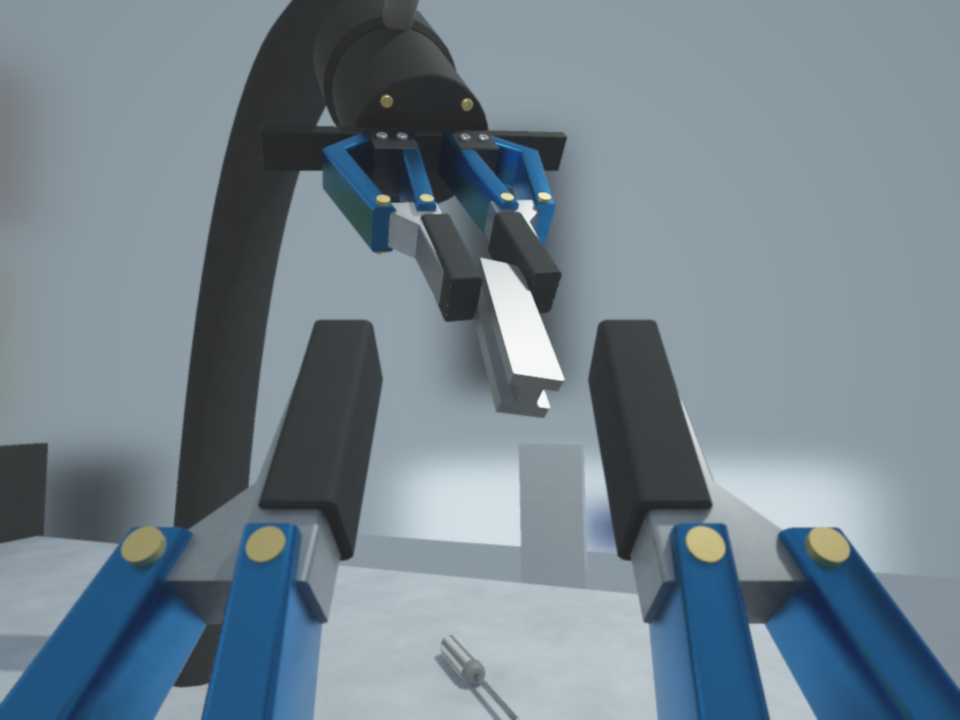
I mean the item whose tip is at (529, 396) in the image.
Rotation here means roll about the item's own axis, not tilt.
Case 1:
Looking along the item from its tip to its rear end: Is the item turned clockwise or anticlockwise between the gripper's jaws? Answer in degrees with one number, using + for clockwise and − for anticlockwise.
10
